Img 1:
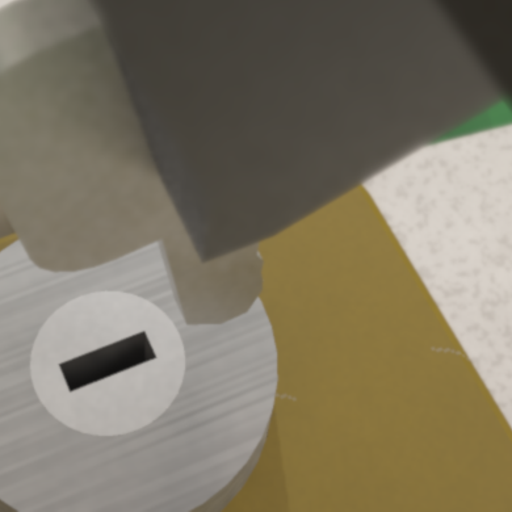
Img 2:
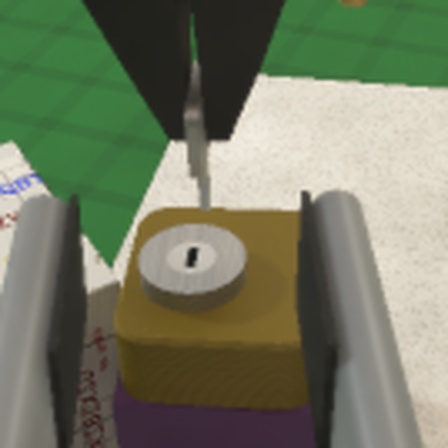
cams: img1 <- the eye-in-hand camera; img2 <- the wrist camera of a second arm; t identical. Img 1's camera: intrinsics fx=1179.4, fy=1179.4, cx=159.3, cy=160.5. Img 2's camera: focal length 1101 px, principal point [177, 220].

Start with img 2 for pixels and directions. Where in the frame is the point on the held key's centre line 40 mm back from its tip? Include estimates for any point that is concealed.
[197, 98]

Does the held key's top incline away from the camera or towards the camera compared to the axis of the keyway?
Towards

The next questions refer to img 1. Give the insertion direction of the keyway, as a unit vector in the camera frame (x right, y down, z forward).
[0.00, 0.54, 0.84]

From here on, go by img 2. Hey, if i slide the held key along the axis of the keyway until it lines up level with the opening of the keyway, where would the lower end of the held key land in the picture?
[208, 236]

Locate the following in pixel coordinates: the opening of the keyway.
[192, 257]

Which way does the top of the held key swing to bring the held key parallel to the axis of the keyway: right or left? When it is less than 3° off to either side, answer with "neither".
neither

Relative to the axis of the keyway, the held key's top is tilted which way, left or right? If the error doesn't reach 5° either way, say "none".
none

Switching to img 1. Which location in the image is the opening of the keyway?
[107, 361]

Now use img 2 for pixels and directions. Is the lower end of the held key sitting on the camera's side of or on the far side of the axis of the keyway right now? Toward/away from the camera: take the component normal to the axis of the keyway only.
Far side

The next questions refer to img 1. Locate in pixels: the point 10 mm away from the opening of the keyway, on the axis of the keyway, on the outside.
[103, 313]

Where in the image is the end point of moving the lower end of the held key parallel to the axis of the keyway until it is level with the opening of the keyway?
[222, 355]

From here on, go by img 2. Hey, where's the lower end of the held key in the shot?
[206, 207]

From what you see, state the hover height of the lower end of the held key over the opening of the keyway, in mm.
10 mm

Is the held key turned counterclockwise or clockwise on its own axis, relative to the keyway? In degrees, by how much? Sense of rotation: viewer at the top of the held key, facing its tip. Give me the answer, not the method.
0°

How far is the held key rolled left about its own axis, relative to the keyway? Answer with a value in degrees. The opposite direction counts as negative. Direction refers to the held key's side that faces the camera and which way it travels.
0

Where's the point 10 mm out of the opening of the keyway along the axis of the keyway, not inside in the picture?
[189, 229]

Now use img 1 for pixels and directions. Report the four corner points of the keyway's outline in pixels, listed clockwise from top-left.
[58, 364], [144, 330], [157, 358], [69, 392]

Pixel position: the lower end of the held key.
[227, 305]

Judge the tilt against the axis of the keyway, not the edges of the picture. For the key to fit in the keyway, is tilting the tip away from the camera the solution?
No

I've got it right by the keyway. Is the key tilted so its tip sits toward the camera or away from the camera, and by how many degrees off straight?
Tip away from the camera, 4°
